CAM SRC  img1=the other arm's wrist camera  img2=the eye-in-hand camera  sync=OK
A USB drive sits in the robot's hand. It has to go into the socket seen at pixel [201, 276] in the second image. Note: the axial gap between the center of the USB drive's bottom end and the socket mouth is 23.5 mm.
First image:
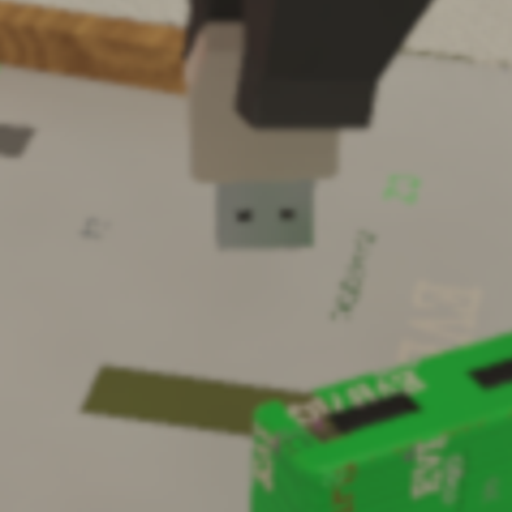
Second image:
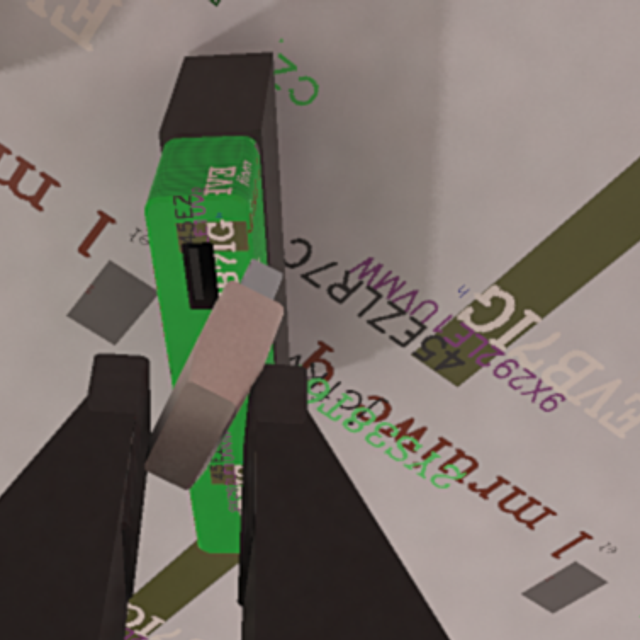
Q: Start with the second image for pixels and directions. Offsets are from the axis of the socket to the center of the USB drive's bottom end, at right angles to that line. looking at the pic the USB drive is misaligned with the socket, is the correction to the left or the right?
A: to the left

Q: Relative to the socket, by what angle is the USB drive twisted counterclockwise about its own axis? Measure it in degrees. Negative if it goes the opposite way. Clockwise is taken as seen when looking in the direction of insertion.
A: -27.5

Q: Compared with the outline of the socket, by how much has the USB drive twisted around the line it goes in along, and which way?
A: Clockwise, 27.5°.

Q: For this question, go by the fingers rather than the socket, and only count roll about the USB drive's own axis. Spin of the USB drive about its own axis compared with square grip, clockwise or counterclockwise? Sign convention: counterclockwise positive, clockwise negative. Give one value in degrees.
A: -20.0

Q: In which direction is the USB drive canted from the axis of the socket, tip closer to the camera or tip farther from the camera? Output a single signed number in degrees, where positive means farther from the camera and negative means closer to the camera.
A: 5.3

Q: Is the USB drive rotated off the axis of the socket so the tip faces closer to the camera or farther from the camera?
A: Farther

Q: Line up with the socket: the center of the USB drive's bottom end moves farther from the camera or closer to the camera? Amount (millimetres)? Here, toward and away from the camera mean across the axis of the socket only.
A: 13.4 mm farther

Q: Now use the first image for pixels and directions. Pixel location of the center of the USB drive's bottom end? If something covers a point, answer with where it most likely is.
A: (264, 238)

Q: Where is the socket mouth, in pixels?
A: (374, 412)

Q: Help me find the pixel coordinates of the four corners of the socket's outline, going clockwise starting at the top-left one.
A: (321, 414), (404, 389), (426, 409), (343, 435)

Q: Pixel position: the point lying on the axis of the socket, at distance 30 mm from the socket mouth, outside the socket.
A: (390, 211)

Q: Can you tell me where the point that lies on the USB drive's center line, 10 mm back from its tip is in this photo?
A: (264, 176)

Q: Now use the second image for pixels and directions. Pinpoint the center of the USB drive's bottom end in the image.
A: (249, 301)

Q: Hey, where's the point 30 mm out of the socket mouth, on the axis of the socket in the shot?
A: (175, 399)

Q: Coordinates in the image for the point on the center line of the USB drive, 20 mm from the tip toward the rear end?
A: (212, 383)

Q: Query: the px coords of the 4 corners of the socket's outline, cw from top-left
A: (180, 242), (213, 241), (220, 309), (189, 310)

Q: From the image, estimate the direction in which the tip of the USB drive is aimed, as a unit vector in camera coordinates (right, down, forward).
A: [0.23, -0.55, 0.80]

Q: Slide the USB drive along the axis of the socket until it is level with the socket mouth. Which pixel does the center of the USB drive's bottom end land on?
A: (261, 211)

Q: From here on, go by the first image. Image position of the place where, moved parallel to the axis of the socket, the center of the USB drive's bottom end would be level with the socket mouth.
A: (257, 394)

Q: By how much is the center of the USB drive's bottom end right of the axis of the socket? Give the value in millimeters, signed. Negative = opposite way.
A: -15.1
